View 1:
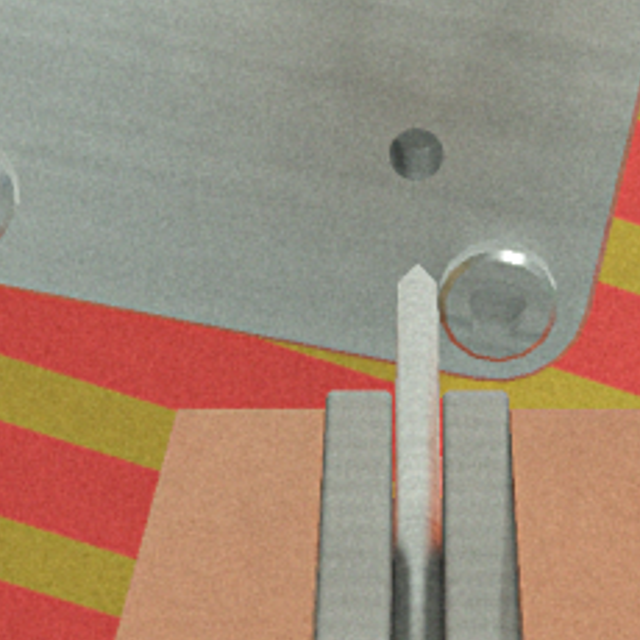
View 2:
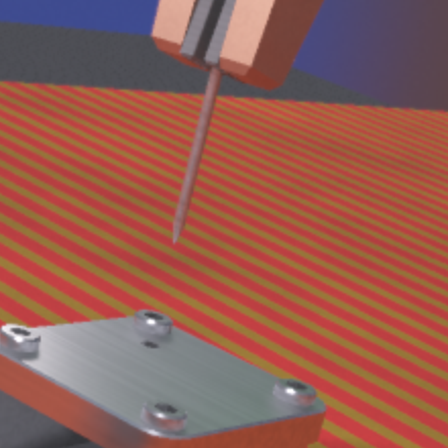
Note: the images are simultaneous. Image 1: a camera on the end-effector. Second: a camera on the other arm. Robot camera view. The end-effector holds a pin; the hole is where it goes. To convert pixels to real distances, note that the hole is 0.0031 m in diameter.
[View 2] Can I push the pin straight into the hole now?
Yes. It's lined up and straight, so push it straight in.
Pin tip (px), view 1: [417, 267]
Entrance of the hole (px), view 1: [416, 154]
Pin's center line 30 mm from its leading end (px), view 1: [417, 559]
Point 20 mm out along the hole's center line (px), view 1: [414, 282]
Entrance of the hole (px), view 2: [150, 344]
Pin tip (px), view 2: [174, 243]
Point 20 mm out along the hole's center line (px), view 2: [177, 229]
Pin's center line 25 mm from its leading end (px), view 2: [211, 93]
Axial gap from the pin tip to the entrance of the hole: 17.6 mm
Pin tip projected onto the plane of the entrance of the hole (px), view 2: [150, 344]
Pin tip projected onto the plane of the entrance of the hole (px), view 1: [418, 156]
